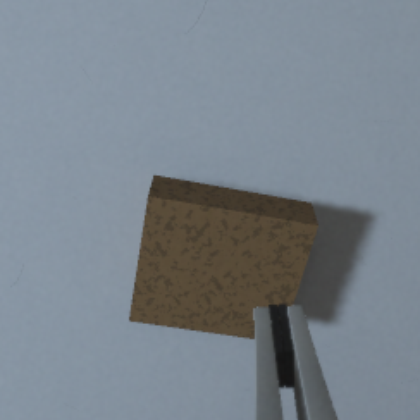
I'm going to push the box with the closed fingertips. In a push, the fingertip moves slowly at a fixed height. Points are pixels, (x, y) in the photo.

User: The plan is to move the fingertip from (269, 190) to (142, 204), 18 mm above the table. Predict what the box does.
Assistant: It slides, and turns counterclockwise by about 15° (seen from above).
